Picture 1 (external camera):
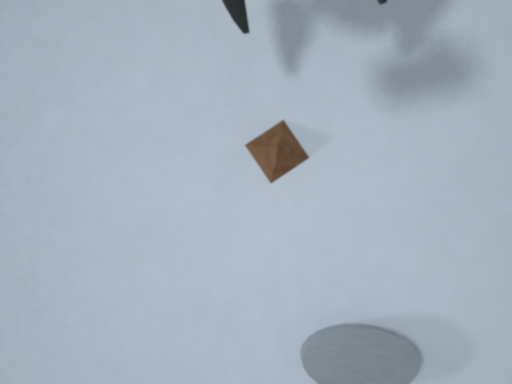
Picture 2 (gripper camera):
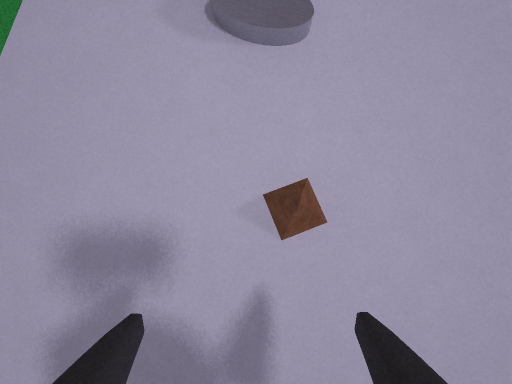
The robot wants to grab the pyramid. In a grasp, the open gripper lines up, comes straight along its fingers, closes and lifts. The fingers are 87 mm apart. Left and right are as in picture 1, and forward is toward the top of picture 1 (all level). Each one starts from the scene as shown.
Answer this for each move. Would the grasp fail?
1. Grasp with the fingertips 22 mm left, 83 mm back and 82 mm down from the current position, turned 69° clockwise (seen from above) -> Yes.
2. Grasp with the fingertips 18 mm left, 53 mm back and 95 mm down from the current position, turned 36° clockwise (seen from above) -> Yes.
